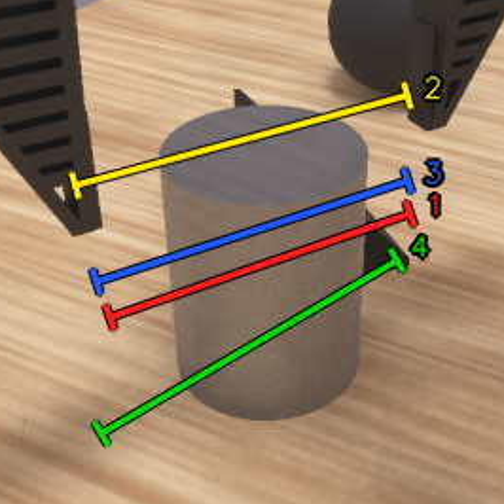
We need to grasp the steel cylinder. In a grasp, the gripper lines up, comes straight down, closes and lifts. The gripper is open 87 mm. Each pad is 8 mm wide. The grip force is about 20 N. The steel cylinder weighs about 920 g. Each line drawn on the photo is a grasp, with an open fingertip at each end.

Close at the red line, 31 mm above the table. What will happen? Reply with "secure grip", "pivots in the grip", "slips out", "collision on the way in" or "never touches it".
secure grip
